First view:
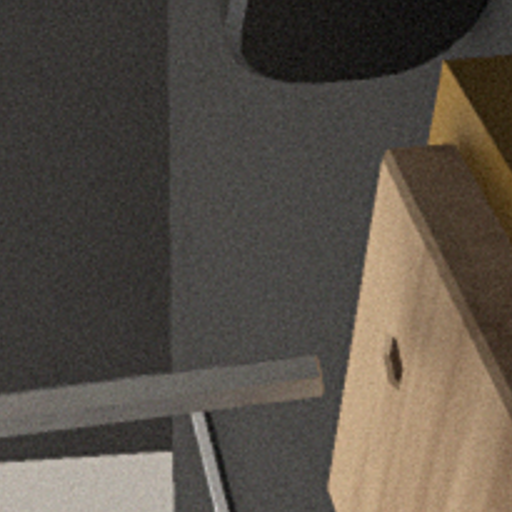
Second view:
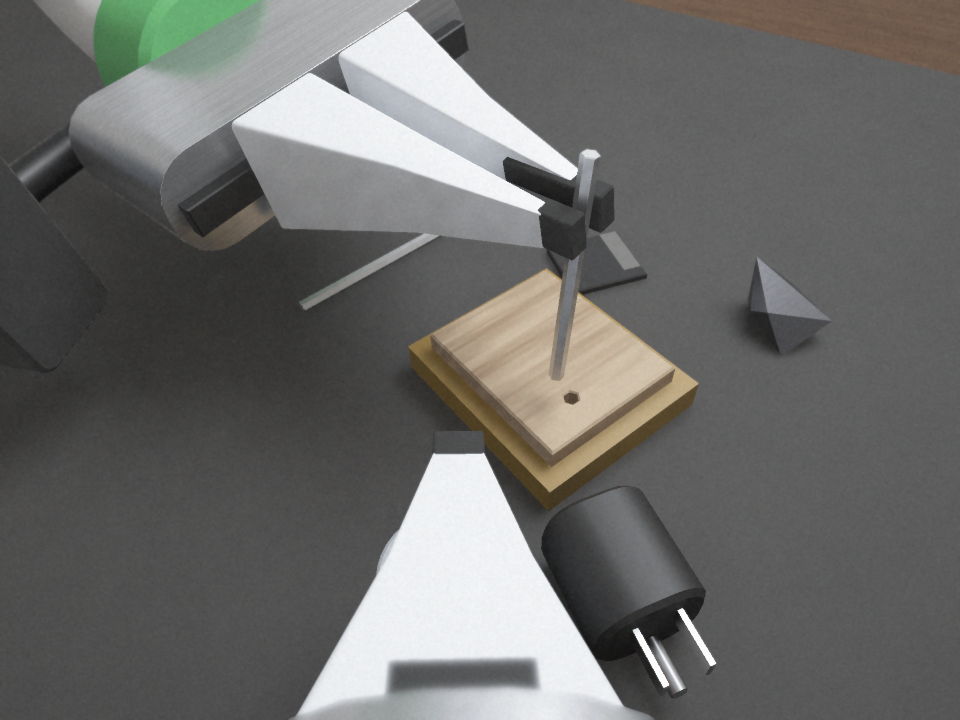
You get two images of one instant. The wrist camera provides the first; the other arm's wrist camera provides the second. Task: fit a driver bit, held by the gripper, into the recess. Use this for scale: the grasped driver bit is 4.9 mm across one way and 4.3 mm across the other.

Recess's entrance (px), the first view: [392, 361]
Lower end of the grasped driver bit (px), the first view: [318, 374]
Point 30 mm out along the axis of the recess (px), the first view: [110, 381]
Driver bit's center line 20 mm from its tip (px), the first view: [124, 399]
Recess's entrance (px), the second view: [571, 397]
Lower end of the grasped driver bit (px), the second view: [556, 376]
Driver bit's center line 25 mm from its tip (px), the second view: [565, 317]
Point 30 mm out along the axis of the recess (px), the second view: [576, 333]
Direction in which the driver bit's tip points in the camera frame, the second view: [-0.03, 0.71, 0.71]
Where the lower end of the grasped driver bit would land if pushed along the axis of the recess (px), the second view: [555, 394]
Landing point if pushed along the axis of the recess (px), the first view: [409, 367]
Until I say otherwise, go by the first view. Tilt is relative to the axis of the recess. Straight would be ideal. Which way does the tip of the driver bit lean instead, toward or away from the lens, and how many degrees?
Toward the lens, 3.7°
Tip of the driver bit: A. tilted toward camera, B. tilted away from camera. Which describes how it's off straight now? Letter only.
A
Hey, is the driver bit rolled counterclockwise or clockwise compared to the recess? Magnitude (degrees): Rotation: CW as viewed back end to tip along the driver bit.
Counterclockwise, 10.2°
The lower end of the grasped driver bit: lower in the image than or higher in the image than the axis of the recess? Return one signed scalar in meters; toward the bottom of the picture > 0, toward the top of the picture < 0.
0.001
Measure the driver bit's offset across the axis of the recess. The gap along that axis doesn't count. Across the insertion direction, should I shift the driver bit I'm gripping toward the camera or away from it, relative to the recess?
I should shift it away from the camera.
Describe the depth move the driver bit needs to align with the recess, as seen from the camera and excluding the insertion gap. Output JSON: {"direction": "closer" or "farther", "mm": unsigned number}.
{"direction": "farther", "mm": 5}
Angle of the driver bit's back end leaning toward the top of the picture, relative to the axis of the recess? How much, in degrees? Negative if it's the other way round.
-3.5
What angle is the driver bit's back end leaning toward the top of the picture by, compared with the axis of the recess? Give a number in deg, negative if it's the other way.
-3.5
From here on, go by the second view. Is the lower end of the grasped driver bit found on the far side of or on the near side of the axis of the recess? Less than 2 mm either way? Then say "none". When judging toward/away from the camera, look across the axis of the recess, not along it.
none
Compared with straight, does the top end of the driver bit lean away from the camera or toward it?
away
